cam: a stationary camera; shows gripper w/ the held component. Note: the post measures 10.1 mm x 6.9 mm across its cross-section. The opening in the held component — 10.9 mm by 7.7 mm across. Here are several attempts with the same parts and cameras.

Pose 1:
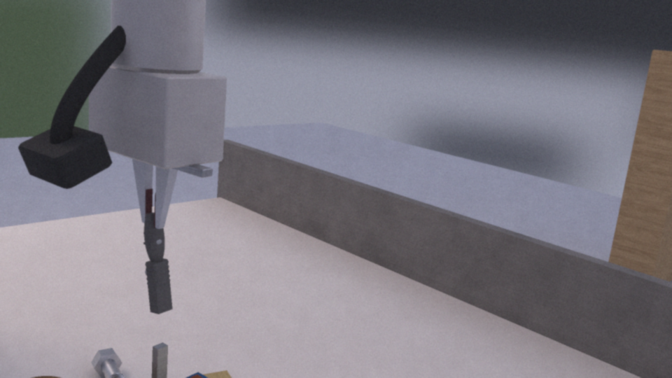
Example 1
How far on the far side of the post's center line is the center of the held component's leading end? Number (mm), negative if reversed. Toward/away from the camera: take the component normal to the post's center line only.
-0.1

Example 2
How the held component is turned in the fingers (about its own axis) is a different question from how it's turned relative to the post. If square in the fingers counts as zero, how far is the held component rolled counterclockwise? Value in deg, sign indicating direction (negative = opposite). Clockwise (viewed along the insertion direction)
0

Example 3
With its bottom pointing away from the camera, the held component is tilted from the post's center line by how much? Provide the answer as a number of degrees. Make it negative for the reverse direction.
-7
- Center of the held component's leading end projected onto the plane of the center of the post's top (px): (160, 345)

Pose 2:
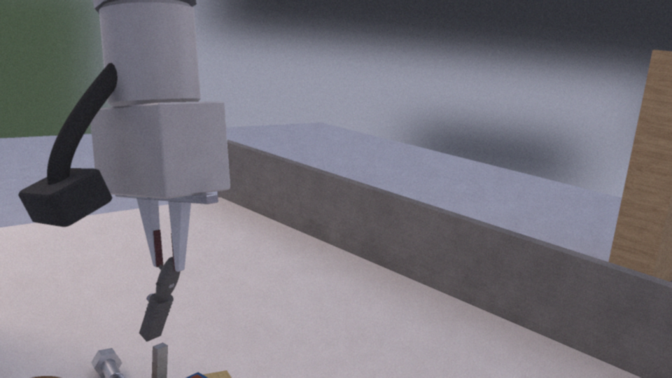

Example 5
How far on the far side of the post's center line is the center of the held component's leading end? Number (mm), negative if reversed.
-6.0

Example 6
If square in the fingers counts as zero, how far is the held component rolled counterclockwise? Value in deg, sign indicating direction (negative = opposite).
5

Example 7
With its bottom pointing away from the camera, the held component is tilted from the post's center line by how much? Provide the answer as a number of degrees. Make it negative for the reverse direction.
19
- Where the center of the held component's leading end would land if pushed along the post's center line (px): (149, 349)

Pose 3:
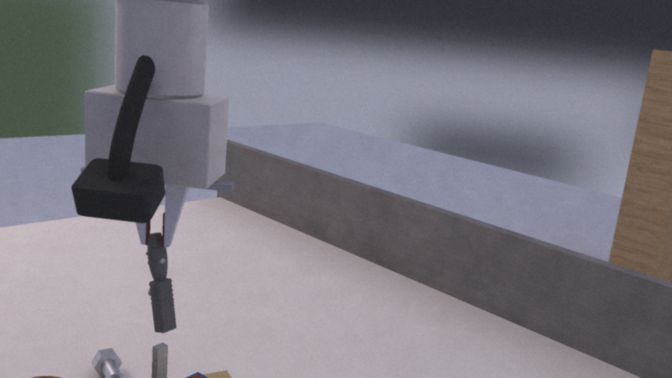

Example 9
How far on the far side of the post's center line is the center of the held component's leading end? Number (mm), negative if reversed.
0.9

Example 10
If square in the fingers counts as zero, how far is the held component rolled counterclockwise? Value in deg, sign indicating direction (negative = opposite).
-28

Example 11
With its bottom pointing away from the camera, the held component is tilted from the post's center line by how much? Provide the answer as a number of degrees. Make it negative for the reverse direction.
-12
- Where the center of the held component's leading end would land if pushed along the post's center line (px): (165, 345)

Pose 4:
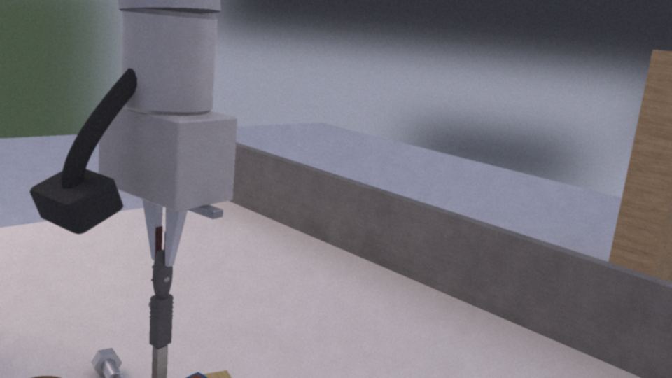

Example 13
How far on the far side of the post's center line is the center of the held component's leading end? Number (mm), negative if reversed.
0.0

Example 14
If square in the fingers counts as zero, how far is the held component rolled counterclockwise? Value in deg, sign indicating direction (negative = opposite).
0

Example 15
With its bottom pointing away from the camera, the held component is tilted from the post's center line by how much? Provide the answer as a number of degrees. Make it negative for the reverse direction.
0
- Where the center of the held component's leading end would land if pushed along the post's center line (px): (160, 345)

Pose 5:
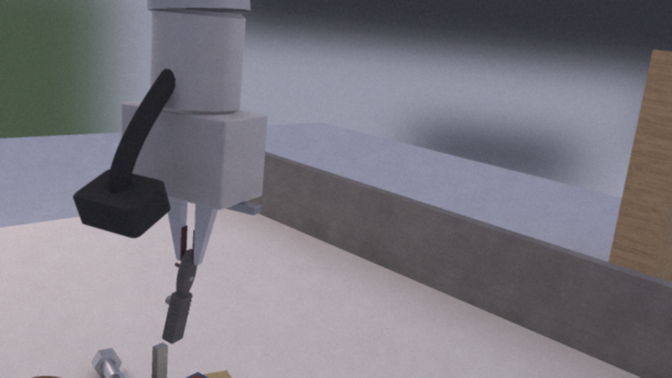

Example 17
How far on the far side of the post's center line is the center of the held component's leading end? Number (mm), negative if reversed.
1.5

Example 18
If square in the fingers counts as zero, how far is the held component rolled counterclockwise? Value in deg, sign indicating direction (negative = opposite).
1

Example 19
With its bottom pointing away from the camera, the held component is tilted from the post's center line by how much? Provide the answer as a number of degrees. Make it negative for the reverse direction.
5
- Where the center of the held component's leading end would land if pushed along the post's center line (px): (172, 344)

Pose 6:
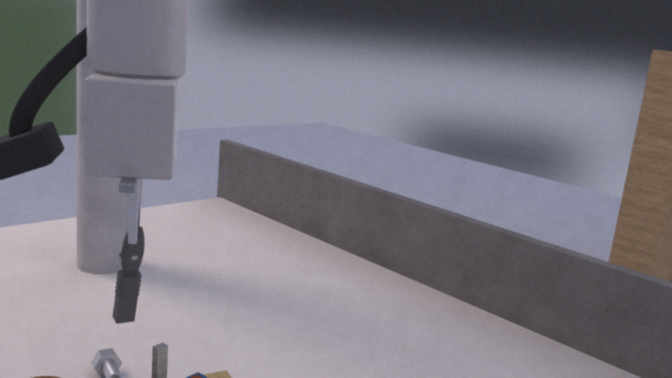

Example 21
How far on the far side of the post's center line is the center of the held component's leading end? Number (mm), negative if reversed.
-8.4

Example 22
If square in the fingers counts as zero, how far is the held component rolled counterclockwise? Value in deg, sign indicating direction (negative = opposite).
24

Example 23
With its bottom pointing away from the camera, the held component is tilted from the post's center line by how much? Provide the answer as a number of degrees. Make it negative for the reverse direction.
8
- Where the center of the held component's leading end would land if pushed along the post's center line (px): (122, 352)

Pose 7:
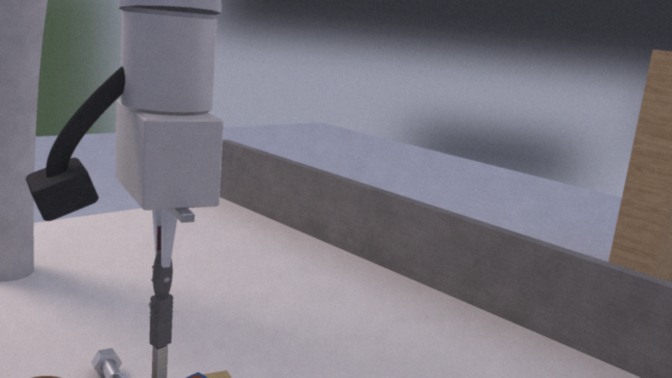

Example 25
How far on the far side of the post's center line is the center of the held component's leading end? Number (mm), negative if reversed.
0.0

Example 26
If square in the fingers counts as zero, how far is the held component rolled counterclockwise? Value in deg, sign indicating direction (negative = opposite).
23

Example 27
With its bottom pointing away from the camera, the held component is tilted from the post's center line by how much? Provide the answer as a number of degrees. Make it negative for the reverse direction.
0
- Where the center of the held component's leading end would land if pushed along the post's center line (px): (160, 345)
